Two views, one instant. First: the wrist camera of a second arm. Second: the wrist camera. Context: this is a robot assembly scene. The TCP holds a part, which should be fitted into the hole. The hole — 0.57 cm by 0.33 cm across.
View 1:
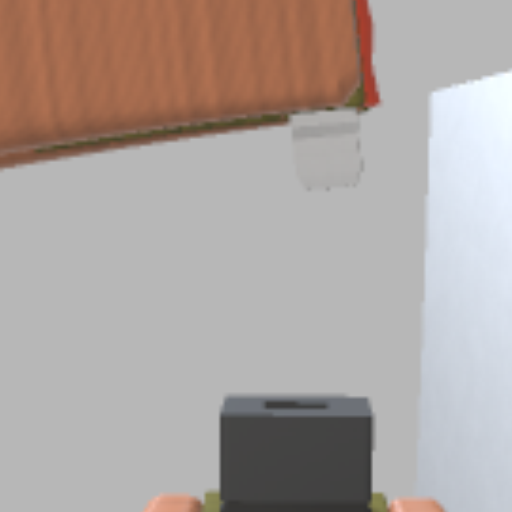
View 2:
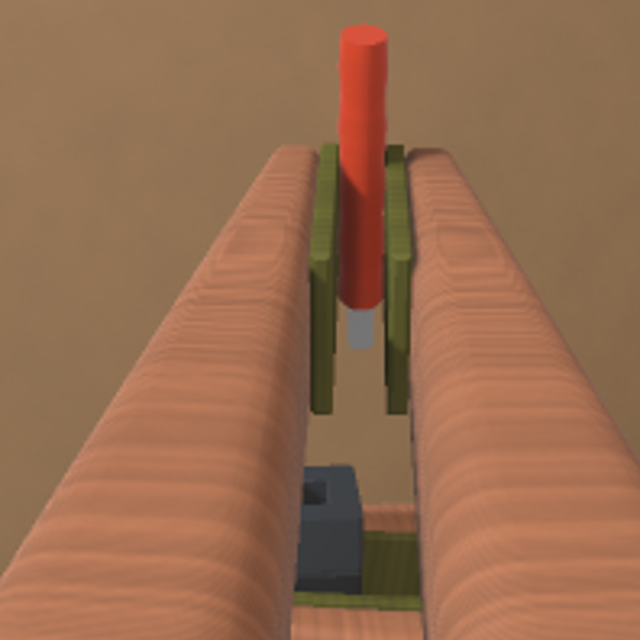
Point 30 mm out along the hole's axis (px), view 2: (315, 266)
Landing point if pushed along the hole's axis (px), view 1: (327, 416)
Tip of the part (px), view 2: (360, 340)
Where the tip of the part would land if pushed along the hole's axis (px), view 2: (357, 479)
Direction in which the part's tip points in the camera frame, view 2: [-0.02, 0.91, 0.41]

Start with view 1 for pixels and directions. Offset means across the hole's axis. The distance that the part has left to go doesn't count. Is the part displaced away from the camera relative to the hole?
No

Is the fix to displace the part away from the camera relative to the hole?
Yes
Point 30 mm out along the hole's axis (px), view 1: (300, 68)

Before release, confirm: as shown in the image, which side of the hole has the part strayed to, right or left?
Right
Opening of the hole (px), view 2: (314, 492)
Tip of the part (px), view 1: (331, 187)
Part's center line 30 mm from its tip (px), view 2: (363, 102)
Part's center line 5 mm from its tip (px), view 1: (325, 128)
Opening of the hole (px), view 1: (296, 405)

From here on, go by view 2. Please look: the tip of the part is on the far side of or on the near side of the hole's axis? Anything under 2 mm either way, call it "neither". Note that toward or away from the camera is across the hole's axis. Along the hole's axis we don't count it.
Far side

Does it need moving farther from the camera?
No.
